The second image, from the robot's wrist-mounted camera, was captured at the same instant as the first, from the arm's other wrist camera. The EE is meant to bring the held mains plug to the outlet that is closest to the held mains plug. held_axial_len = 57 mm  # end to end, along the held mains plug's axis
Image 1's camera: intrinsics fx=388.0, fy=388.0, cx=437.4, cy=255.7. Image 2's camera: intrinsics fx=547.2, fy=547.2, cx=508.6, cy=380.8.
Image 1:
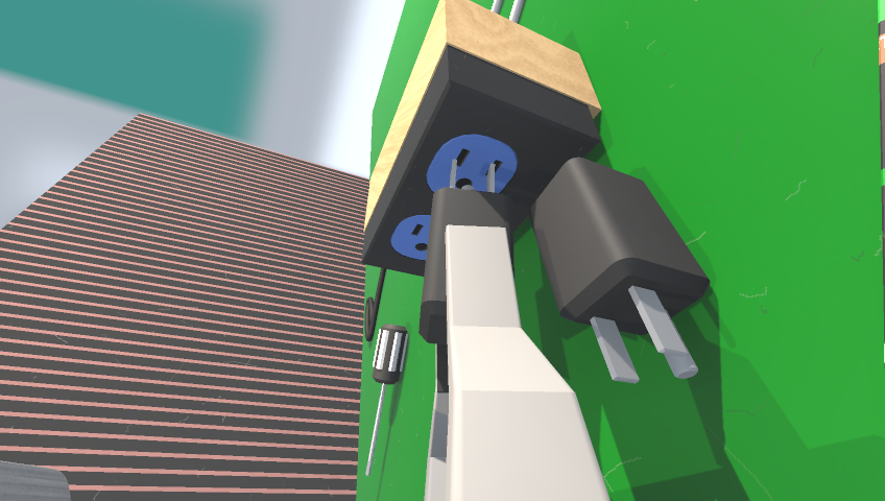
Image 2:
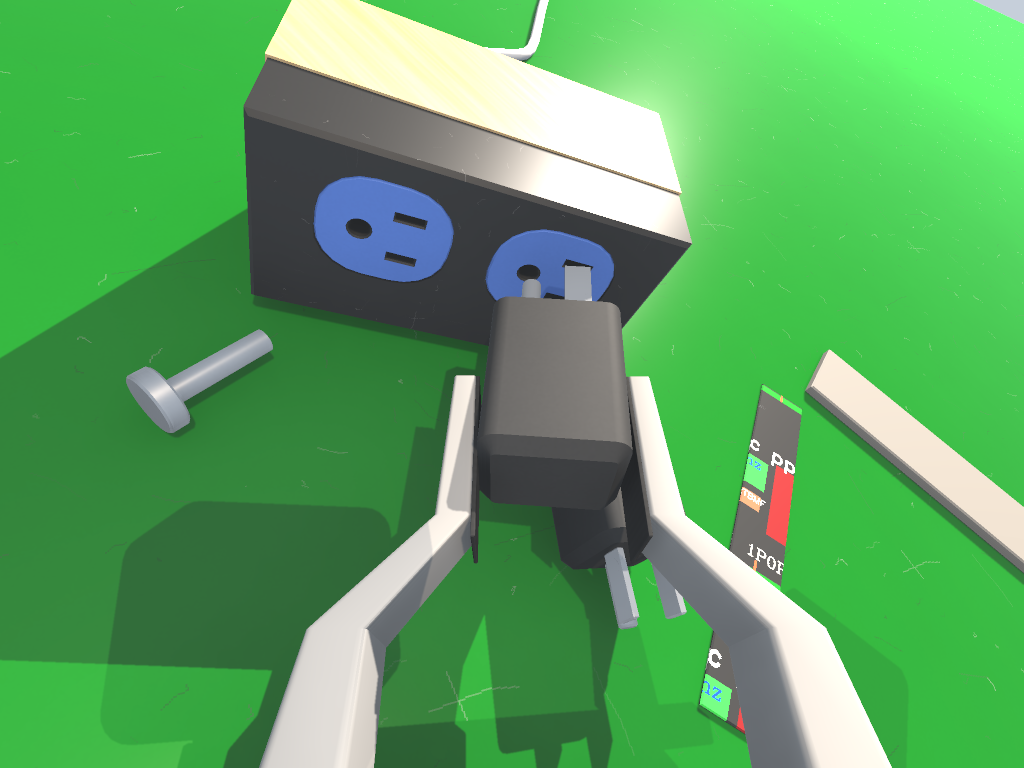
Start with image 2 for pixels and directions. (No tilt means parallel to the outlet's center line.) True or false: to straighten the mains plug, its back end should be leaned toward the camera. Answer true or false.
false
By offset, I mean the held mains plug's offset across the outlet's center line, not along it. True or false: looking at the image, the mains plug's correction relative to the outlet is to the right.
False
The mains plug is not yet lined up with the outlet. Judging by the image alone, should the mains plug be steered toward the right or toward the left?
Toward the left
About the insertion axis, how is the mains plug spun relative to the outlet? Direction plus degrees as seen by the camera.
CCW 19°
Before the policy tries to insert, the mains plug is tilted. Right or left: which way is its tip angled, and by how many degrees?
Right, 3 degrees
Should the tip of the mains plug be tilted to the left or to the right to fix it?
The tip should be tilted to the left.
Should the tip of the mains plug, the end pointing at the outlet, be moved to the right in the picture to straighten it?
No
